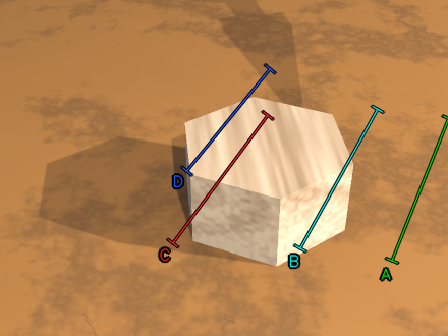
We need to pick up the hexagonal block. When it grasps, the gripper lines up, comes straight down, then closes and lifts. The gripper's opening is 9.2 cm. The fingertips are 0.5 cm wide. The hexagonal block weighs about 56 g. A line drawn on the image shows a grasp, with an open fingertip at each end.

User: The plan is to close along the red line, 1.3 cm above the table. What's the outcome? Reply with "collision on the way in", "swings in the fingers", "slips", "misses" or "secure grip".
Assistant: secure grip
